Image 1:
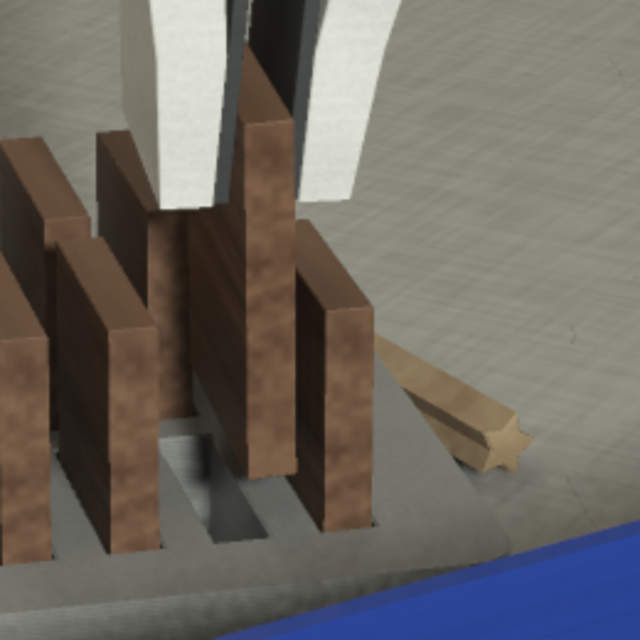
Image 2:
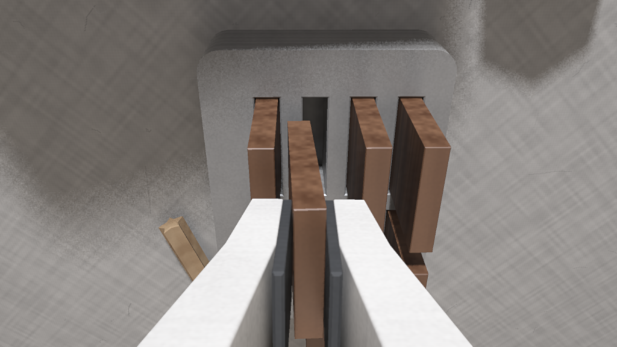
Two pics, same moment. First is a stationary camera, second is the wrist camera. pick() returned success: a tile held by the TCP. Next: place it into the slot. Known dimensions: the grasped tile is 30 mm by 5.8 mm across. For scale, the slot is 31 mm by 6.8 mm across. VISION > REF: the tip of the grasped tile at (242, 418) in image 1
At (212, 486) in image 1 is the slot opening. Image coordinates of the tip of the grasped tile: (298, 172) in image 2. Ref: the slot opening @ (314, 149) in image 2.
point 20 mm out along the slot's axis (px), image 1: (212, 334)
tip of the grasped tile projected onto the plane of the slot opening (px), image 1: (242, 472)
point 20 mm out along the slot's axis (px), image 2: (317, 186)
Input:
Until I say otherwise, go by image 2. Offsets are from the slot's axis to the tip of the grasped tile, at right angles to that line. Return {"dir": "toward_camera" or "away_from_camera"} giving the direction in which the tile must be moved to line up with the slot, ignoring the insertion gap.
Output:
{"dir": "toward_camera"}
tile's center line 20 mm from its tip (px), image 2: (302, 208)
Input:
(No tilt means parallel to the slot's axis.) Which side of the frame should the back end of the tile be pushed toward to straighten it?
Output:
Left
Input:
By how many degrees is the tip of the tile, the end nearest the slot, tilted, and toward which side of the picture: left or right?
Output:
2° to the left
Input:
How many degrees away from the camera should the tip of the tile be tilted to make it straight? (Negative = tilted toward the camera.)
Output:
-5°
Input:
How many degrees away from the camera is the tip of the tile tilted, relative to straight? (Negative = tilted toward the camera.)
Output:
5°
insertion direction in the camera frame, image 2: [-0.03, -0.51, 0.86]
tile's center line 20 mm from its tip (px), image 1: (240, 272)
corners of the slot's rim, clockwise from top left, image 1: (156, 439), (209, 434), (271, 536), (215, 542)
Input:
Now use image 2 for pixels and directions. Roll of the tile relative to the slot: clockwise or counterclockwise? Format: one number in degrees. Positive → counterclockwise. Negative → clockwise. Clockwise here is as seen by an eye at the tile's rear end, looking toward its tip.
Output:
0
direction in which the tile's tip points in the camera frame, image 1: [0.01, 0.89, 0.46]
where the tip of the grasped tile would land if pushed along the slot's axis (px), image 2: (298, 159)
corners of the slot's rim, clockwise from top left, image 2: (302, 98), (328, 97), (325, 194), (302, 194)
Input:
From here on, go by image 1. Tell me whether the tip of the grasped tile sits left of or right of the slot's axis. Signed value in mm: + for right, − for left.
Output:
+3.6
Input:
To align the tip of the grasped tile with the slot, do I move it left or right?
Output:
left
